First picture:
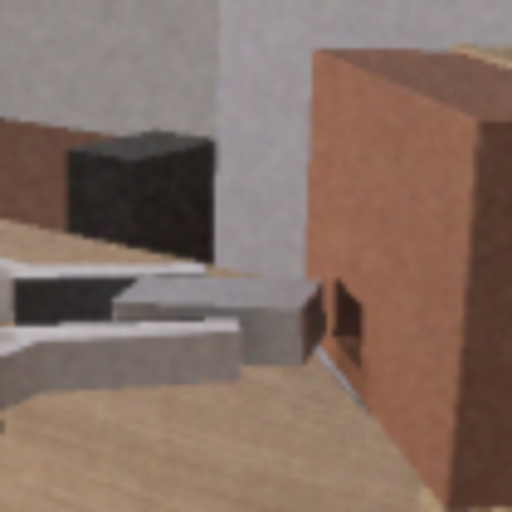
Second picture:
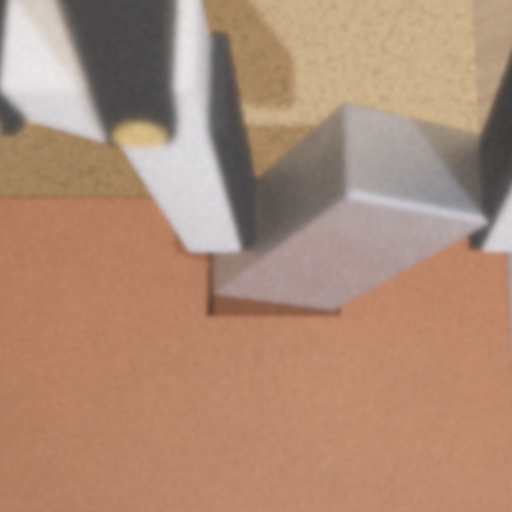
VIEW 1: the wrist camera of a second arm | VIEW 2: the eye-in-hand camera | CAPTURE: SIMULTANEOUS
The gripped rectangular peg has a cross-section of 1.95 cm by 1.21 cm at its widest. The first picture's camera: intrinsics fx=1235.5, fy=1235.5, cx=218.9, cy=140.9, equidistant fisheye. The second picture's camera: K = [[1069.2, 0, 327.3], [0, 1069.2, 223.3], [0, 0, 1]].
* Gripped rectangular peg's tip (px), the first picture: [315, 322]
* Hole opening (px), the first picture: [347, 322]
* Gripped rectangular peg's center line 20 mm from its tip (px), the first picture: [221, 318]
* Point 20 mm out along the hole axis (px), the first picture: [251, 326]
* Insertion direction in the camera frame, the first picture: [0.98, -0.01, 0.18]
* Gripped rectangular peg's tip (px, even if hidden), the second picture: [273, 264]
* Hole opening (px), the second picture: [273, 274]
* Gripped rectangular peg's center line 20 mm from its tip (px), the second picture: [337, 219]
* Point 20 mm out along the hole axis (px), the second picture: [266, 238]
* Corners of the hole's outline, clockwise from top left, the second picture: [208, 232], [340, 232], [340, 316], [205, 316]
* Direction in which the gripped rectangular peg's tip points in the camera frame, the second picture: [-0.47, 0.33, 0.82]
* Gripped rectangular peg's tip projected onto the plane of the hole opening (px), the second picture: [275, 275]
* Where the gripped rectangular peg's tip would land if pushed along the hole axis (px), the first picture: [347, 321]
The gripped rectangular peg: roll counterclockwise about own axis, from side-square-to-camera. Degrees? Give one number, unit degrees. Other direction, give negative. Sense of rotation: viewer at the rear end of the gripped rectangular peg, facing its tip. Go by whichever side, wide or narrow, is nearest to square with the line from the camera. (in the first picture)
-19
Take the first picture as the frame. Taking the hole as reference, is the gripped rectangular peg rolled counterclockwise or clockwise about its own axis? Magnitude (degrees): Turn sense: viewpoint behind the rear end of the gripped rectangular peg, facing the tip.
0°
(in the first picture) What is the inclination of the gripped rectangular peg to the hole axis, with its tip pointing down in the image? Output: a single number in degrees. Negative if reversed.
+5
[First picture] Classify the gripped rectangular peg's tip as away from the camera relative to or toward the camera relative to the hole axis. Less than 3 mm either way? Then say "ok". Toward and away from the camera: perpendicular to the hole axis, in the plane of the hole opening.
ok
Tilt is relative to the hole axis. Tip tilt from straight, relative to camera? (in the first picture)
28° toward the camera.
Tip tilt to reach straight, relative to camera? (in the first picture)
28° away from the camera.
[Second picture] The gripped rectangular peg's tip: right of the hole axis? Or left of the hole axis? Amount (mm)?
0.3 mm right
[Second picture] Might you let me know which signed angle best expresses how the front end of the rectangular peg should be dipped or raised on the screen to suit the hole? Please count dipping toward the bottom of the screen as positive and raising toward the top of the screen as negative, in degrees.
-5°
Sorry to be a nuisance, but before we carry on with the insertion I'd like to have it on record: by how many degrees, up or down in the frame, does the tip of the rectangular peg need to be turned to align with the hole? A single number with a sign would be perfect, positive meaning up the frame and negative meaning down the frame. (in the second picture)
+5°
